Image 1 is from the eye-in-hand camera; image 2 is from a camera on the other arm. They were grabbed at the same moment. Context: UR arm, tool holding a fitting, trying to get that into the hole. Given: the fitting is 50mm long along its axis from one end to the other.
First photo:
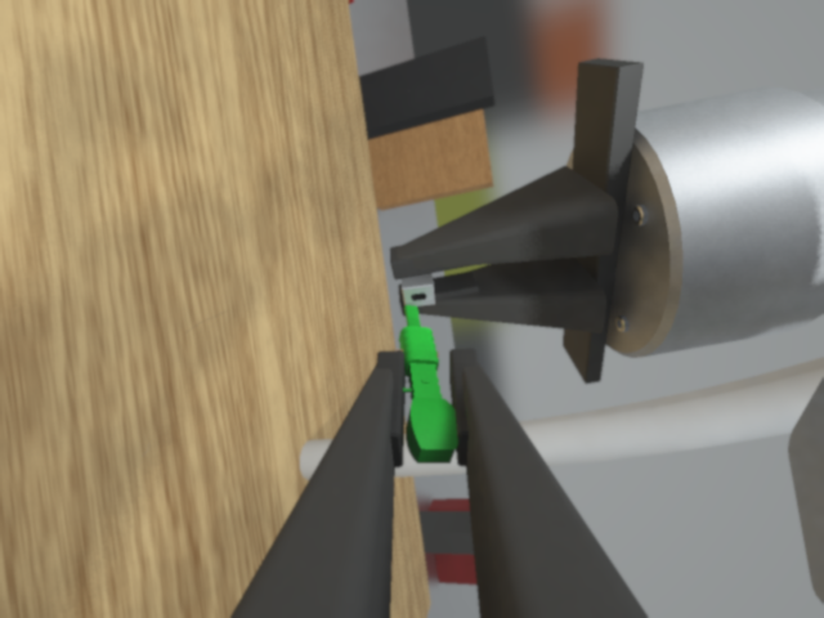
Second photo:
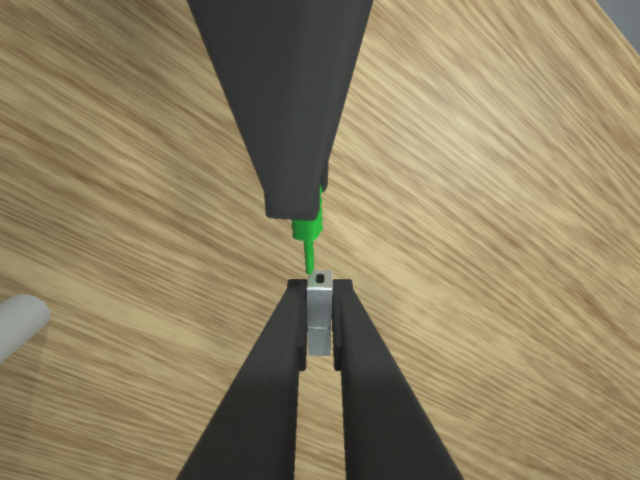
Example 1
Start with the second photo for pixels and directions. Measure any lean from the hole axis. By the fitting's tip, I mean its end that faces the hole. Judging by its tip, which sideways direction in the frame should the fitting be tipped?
Left
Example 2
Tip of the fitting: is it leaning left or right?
Right.
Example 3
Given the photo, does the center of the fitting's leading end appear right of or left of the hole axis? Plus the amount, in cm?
left, 0.3 cm
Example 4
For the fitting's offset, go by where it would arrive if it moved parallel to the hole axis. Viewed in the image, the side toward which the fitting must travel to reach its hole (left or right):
Right
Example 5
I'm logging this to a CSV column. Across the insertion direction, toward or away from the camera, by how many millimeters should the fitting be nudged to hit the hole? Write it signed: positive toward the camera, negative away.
3
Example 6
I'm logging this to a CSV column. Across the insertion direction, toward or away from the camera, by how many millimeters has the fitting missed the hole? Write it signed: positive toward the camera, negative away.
-3
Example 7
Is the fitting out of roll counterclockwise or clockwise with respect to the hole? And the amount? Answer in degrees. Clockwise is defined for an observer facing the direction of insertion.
clockwise, 18.1 degrees
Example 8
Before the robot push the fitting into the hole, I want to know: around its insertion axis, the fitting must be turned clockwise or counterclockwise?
Counterclockwise
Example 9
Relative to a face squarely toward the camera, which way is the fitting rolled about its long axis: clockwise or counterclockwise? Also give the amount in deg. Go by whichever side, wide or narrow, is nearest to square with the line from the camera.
Unclear from this view: somewhere between 31.0 degrees clockwise and 2.0 degrees clockwise. I'd look again from closer, or from another side.
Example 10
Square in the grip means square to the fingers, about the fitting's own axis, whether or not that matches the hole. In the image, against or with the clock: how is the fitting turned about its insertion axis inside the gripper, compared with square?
with the clock
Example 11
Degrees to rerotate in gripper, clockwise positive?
-12.8°
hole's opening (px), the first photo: [418, 297]
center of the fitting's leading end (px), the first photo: [410, 307]
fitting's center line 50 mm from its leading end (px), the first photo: [436, 455]
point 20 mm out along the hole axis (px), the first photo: [420, 340]
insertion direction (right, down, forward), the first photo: [-0.01, -0.57, 0.82]
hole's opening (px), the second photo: [320, 278]
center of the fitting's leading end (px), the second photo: [310, 270]
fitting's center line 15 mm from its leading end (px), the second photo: [307, 227]
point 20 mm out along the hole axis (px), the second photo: [320, 214]
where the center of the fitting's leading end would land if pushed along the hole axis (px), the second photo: [310, 272]
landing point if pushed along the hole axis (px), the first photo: [410, 306]
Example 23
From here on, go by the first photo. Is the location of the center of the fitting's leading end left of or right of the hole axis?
left
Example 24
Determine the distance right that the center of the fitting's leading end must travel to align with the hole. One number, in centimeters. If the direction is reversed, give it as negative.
0.2
